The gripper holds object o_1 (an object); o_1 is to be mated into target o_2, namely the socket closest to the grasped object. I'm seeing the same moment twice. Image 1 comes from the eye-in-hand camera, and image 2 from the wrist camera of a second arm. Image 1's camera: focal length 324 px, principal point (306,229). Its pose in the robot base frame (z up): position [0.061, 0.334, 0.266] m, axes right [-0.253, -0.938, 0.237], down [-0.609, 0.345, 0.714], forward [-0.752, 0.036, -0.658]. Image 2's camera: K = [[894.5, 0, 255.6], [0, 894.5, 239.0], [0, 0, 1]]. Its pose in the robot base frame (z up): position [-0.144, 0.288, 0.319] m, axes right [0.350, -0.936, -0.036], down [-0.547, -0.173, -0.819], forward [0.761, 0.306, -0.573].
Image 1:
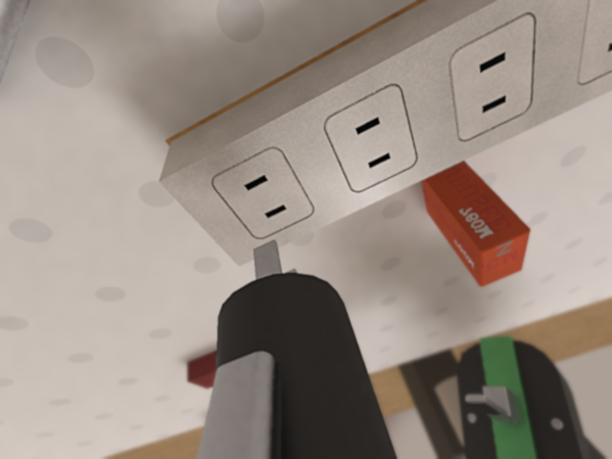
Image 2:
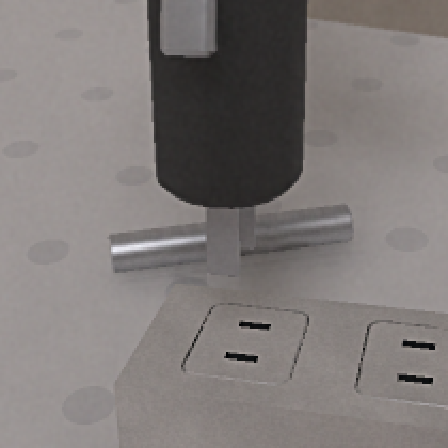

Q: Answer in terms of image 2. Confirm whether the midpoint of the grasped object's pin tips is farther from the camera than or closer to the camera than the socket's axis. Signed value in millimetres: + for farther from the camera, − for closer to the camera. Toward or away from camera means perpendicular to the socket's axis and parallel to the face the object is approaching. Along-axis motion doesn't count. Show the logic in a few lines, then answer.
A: Image 2: tip at (231,260), socket at (248,341)
Image 1: tip at (275,259), socket at (266,197)
Let g be the gap along the axis, d the offset away from image 2's camera, and s the offset to the right in image 2
s ≈ -3.2 mm
In image 2 it looks 16.4 mm out along the axis: 0.83 g + 0.56 d + 0.01 s = 16.4
In image 1 it looks 17.1 mm out along the axis: 0.56 g - 0.67 d - 0.48 s = 17.1
Solving: g = 22.7 mm, d = -4.3 mm
Answer: -4.3

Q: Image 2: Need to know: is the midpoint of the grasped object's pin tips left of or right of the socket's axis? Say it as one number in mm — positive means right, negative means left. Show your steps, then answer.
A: Tip at (231,260), socket at (248,341)
Gap along the axis ≈ 22.6 mm
Pushed straight in, it lands at (233,352)
Its miss has a component of 14.6 px left
Scale that way ≈ 4.58 px/mm
Offset = 14.6 / 4.58 = 3.2 mm
Answer: -3.2

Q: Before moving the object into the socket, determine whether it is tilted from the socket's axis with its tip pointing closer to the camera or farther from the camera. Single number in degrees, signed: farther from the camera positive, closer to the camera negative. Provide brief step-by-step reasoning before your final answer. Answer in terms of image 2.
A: If it were straight, the object would be seen about 61° from end-on
It's seen about 62° from end-on
Its tail end leans 62 - 61 = 1° farther from the camera, so its tip points closer to the camera
Answer: -1

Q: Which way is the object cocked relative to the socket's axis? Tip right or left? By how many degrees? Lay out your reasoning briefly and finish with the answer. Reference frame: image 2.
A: Tip at (231,260)
50 mm back along its center line: (229,14)
If it were straight, that would be at (226,15)
The difference has a component of 2.3 px right
At about 5.58 px/mm, that's 2.3 / 5.58 = 0.4 mm
Its tail end leans asin(0.4 / 50) = 0° that way
Answer: 0 degrees
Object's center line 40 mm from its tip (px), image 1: (300,413)
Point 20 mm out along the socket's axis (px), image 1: (273,239)
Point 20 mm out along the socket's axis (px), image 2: (247,261)
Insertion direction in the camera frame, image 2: [0.01, 0.89, 0.46]
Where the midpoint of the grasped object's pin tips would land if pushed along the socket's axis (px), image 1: (268,211)
